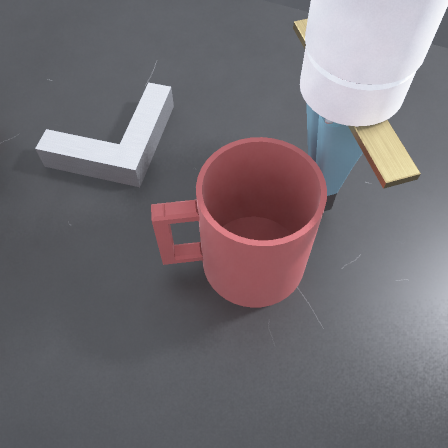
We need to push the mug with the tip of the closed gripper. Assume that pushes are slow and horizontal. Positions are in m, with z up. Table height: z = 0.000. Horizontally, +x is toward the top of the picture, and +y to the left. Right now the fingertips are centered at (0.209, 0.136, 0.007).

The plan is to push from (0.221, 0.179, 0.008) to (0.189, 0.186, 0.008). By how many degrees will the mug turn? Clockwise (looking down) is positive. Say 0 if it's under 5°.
0
